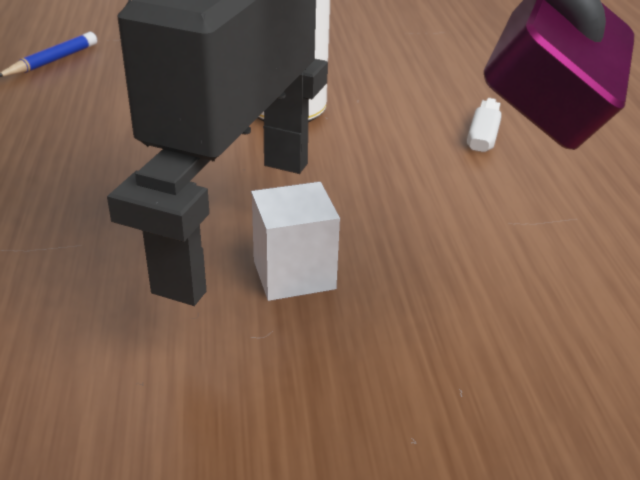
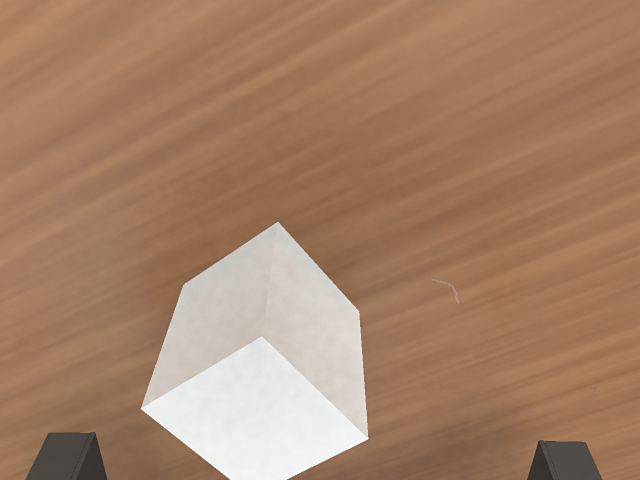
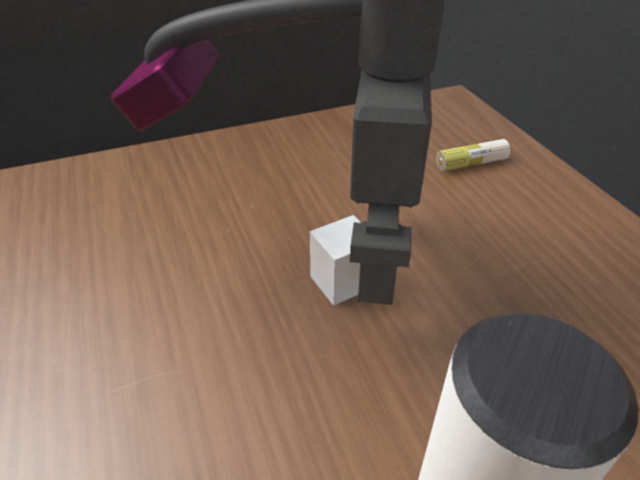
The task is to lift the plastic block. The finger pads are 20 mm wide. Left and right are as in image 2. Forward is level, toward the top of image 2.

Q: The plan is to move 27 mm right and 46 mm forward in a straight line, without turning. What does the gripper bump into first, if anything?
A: The plastic block
